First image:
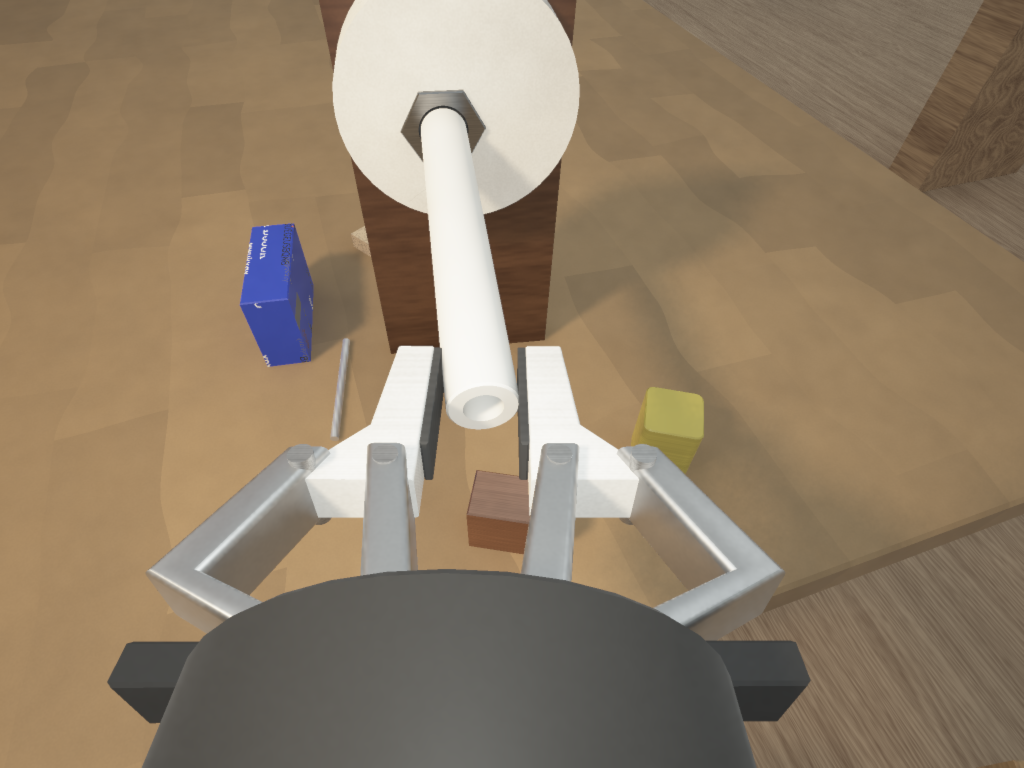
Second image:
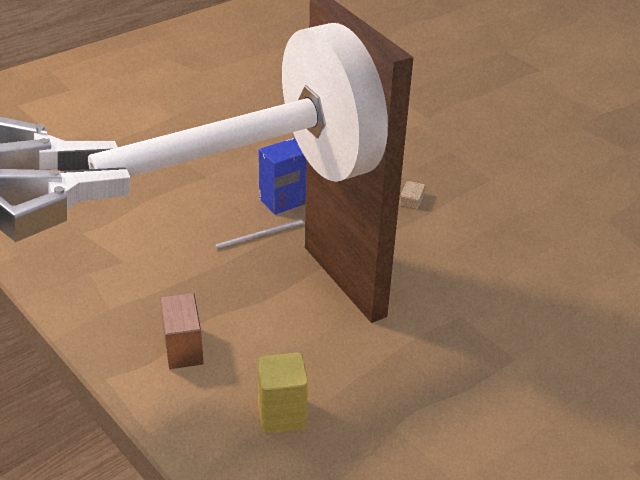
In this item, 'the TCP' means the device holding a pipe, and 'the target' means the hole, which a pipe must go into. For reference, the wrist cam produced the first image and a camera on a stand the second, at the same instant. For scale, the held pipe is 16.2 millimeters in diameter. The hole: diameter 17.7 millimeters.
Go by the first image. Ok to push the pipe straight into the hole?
Yes. It's lined up and straight, so slide it straight in.
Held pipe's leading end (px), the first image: [443, 131]
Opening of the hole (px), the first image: [443, 130]
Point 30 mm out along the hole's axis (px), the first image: [449, 175]
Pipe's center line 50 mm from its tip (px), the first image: [455, 210]
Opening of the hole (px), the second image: [310, 112]
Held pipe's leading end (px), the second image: [310, 112]
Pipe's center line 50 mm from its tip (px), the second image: [229, 134]
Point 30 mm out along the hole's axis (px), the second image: [262, 125]
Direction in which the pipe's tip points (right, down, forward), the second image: [0.87, -0.29, 0.41]
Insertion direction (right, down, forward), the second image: [0.87, -0.29, 0.41]
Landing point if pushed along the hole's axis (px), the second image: [310, 112]
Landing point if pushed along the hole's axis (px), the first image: [443, 131]
